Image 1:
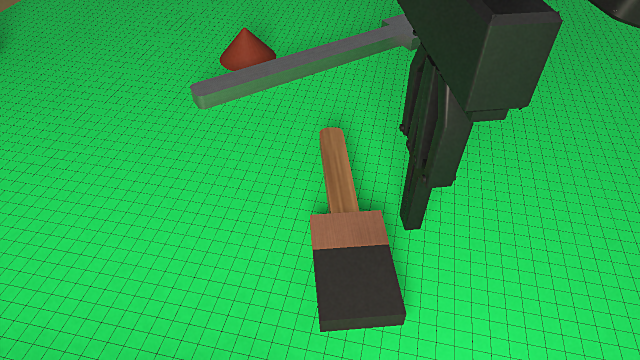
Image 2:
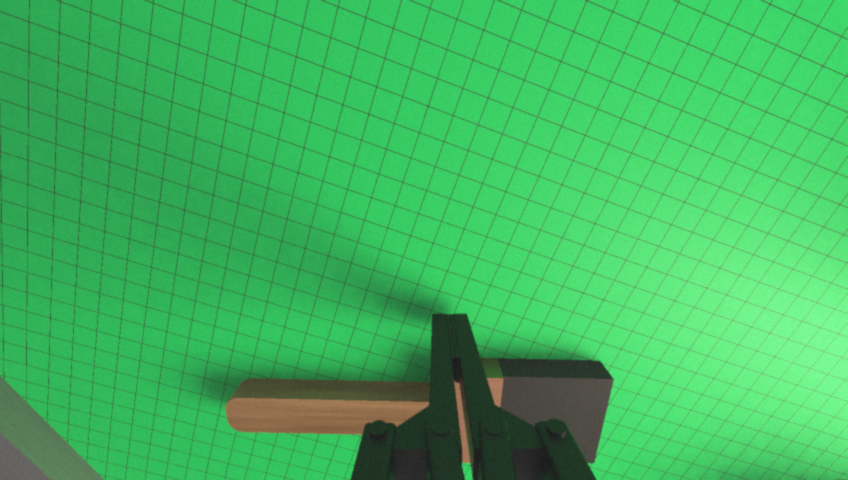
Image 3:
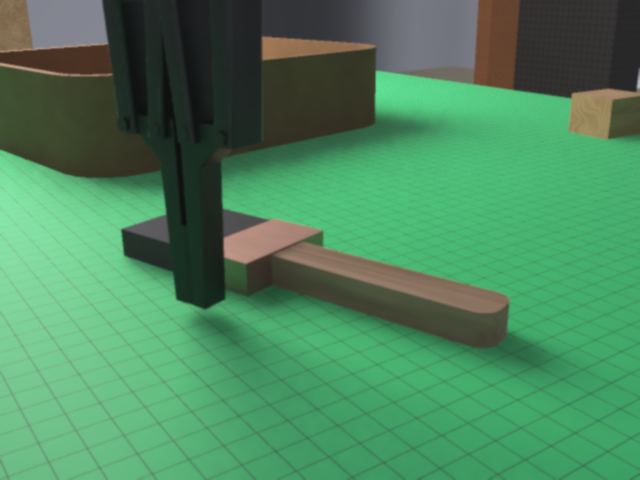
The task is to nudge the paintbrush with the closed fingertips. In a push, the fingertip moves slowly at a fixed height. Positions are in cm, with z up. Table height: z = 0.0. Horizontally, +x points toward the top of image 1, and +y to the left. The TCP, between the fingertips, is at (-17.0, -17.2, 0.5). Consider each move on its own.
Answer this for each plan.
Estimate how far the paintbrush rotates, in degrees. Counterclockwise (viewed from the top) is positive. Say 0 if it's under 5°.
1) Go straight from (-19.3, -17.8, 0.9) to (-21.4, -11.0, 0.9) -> -33
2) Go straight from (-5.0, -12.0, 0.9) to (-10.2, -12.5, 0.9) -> 0
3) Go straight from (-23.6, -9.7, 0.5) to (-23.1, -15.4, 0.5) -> 26
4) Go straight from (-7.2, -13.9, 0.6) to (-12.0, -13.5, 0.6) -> 0
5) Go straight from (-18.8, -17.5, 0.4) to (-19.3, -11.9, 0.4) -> -25
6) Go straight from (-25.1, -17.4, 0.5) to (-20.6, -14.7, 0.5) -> -9
